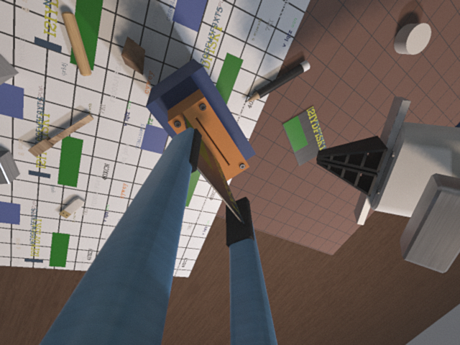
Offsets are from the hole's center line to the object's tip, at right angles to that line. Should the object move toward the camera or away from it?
away
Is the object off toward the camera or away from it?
toward
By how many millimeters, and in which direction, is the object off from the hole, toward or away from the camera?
6.7 mm toward the camera
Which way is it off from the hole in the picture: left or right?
Left
